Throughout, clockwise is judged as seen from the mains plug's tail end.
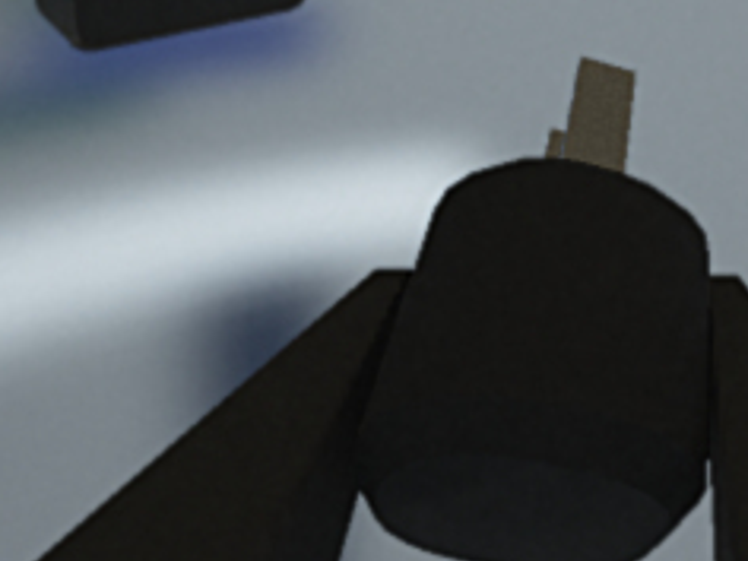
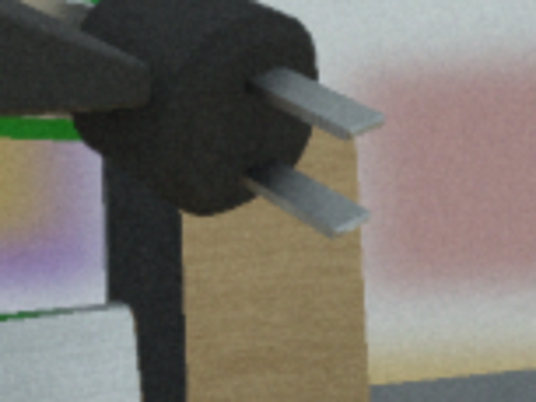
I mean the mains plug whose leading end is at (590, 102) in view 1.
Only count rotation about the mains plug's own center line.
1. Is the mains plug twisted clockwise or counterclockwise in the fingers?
clockwise
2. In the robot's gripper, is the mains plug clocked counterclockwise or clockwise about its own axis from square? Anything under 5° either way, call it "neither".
clockwise
